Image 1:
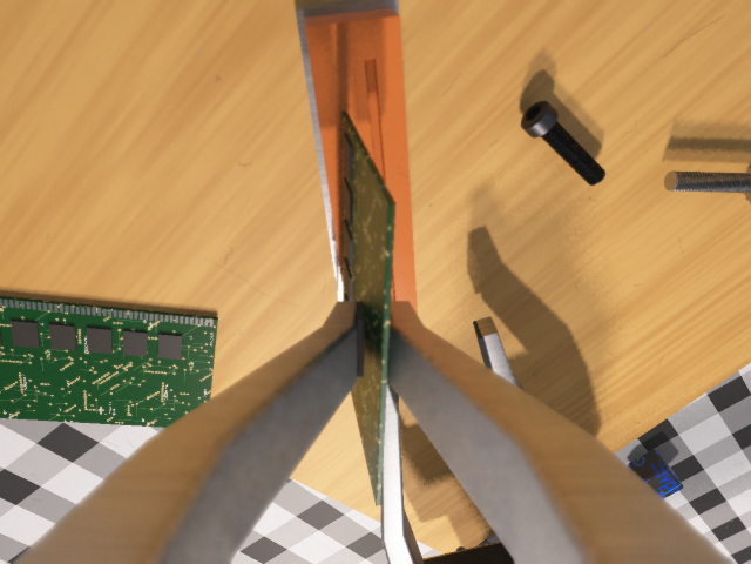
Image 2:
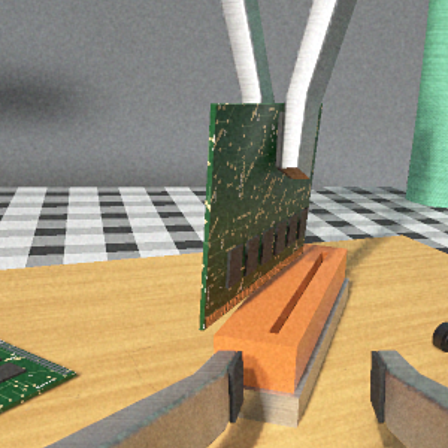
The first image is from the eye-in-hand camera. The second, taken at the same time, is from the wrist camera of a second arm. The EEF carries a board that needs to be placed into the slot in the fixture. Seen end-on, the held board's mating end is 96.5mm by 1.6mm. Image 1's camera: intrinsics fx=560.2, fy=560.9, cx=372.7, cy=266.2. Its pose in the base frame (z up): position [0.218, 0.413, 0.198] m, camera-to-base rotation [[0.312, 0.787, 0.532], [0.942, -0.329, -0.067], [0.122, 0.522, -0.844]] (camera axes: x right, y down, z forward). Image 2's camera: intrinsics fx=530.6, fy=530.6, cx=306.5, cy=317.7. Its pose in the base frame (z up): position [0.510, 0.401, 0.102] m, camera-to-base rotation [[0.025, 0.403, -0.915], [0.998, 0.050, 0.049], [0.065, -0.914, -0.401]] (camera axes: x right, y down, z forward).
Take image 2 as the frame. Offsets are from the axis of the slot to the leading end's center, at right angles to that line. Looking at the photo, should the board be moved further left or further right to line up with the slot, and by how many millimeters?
Further right, 17.2 mm
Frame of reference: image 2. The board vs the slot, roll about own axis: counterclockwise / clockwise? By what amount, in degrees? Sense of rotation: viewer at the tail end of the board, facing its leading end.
6.5° clockwise
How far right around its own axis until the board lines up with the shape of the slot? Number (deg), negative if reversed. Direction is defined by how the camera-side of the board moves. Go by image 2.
+6.5
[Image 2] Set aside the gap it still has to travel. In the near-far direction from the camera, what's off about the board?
It's too near the camera.
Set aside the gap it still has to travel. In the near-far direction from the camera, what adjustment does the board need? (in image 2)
Move it farther from the camera.
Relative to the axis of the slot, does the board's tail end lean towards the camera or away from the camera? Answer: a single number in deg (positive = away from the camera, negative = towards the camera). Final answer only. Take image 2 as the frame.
-1.2
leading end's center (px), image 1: (344, 250)
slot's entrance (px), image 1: (383, 209)
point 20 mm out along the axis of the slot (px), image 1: (392, 238)
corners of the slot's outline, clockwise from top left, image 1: (364, 63), (375, 62), (397, 321), (389, 322)
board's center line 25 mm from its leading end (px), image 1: (356, 290)
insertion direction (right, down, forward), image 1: [-0.12, -0.52, 0.84]
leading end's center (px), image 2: (261, 284)
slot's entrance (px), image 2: (304, 284)
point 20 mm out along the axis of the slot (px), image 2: (307, 236)
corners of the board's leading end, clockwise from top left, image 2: (202, 327), (297, 253), (300, 254), (207, 328)
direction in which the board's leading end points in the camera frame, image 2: [-0.13, 0.90, 0.42]
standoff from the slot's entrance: 2.2 mm
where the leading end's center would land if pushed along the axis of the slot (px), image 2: (261, 289)
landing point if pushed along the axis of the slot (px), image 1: (344, 246)
